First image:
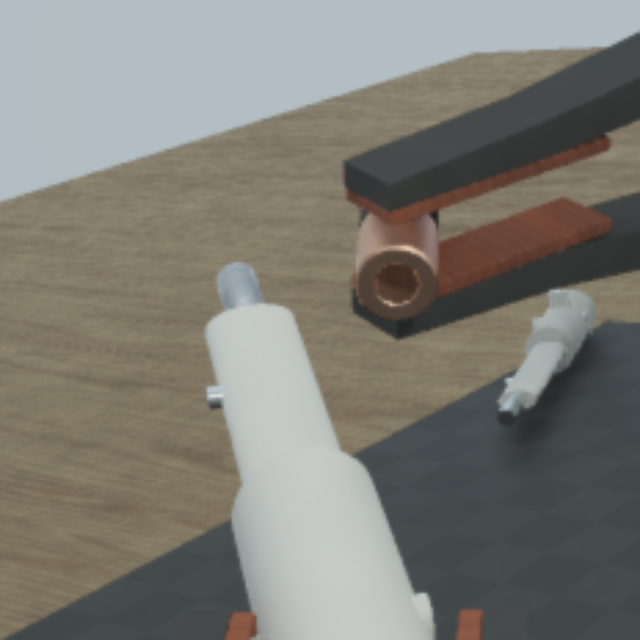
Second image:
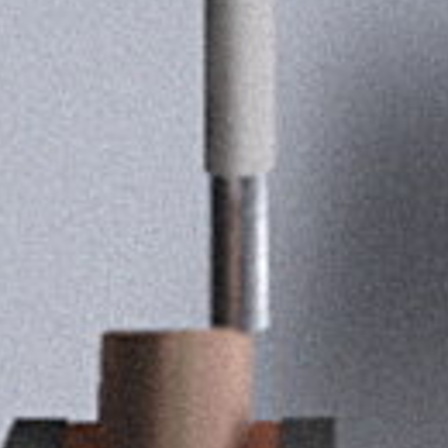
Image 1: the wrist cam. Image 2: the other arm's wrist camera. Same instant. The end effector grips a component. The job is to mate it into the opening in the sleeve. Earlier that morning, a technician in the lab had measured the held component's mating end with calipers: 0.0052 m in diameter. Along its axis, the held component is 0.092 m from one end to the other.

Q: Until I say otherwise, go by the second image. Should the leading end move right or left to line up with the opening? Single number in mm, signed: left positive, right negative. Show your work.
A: Leading end at (239, 326), opening at (177, 330)
Gap along the axis ≈ 0.7 mm
Pushed straight in, it lands at (239, 334)
Its miss has a component of 62.1 px right
Scale that way ≈ 12.78 px/mm
Offset = 62.1 / 12.78 = 4.9 mm
So: 4.9
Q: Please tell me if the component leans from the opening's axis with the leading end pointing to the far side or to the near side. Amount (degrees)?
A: Far side, 13°
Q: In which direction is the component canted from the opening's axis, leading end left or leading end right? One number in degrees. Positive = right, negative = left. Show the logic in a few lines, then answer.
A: Leading end at (239, 326)
20 mm back along its center line: (238, 85)
If it were straight, that would be at (246, 85)
The difference has a component of 8.9 px left
At about 11.83 px/mm, that's 8.9 / 11.83 = 0.8 mm
Its rear end leans asin(0.8 / 20) = 2° that way, so its leading end points right
So: 2
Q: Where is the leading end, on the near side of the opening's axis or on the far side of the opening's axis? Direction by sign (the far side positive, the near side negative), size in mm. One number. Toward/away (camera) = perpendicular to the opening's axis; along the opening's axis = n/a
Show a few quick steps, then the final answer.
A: The second image: leading end at (239, 326), opening at (177, 330)
The first image: leading end at (235, 279), opening at (396, 284)
Let g be the gap along the axis, d the offset away from the second image's camera, and s the offset to the right in the second image
s ≈ 4.9 mm
In the second image it looks 0.4 mm out along the axis: 1.0 g - 0.02 d = 0.4
In the first image it looks -21.0 mm across the axis (right is positive): -0.98 d - 0.2 s = -21.0
Solving: g = 0.8 mm, d = 20.4 mm
So: 20.4
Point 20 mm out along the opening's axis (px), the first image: (394, 358)
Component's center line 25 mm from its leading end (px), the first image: (263, 371)
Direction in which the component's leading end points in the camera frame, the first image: [-0.33, -0.34, 0.88]
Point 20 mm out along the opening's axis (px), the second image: (187, 60)
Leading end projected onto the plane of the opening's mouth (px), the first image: (236, 277)
